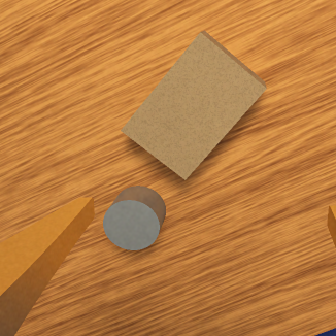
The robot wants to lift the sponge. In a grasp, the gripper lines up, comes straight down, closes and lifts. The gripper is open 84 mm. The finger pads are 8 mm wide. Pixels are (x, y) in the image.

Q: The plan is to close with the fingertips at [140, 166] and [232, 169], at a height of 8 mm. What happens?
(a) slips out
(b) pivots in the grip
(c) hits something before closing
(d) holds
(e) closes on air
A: a
